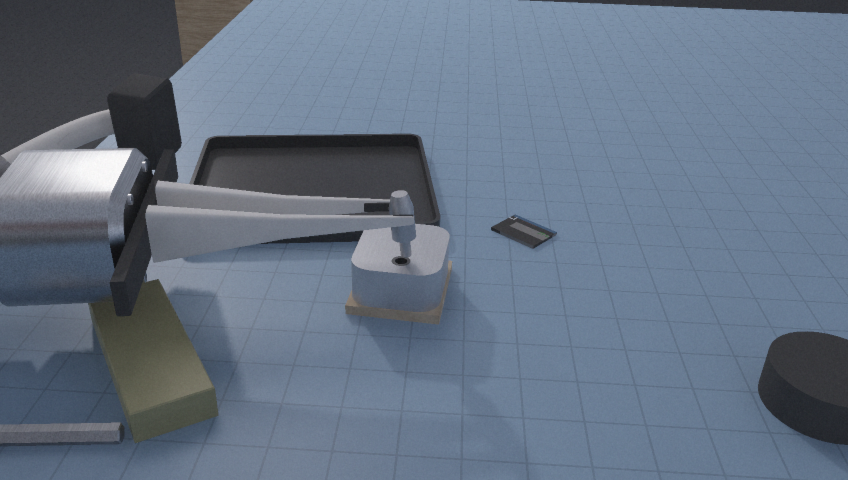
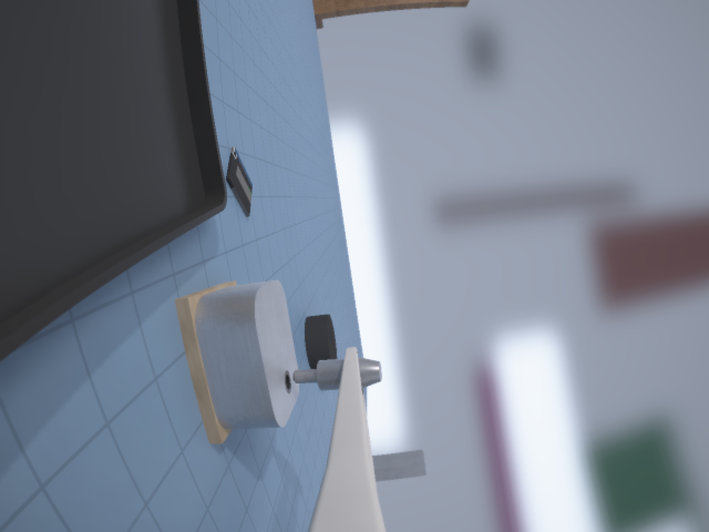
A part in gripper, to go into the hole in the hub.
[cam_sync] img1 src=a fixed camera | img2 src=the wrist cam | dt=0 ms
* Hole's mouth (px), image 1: (401, 261)
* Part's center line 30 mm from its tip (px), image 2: (369, 372)
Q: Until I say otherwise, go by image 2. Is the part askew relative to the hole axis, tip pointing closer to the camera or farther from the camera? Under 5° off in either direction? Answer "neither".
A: Farther
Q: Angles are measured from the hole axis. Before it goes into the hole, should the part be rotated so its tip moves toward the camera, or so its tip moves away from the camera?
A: It should be rotated so its tip moves toward the camera.
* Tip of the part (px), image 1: (406, 256)
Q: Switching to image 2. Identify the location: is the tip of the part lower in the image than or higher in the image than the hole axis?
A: Higher
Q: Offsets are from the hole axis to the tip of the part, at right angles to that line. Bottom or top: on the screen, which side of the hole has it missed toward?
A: top
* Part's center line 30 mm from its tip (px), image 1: (400, 202)
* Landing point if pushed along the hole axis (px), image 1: (406, 260)
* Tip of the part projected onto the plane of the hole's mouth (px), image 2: (288, 377)
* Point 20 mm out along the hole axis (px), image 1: (401, 225)
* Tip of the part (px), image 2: (294, 376)
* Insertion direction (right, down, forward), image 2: [-0.99, 0.13, 0.05]
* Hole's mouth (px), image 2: (287, 382)
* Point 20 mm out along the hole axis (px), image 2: (337, 377)
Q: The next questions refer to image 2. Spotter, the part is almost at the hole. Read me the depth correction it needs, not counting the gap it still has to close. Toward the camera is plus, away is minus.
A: +1.9 mm
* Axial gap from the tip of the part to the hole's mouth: 0.0025 m
